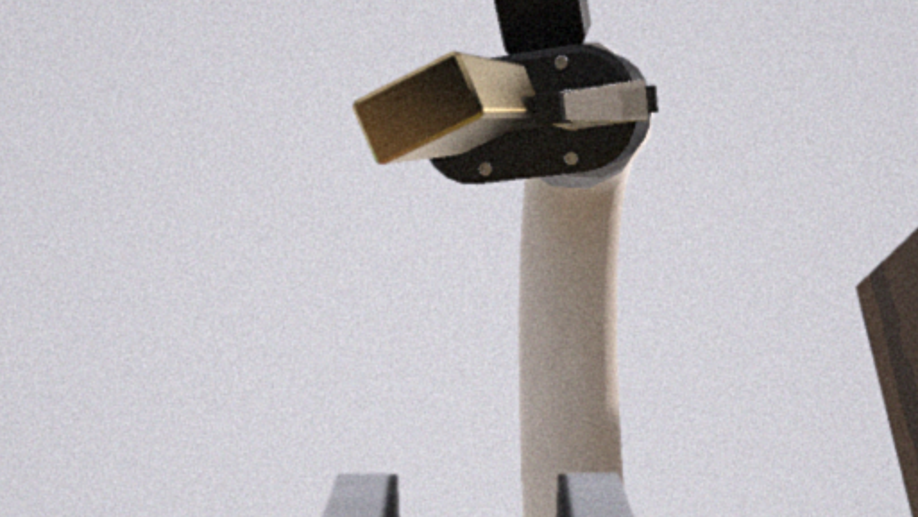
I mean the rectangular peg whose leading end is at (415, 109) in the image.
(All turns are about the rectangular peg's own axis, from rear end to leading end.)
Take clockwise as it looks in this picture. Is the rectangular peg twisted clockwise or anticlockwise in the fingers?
Anticlockwise
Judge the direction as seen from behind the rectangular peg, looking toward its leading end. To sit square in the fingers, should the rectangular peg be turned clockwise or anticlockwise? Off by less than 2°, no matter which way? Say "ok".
Anticlockwise
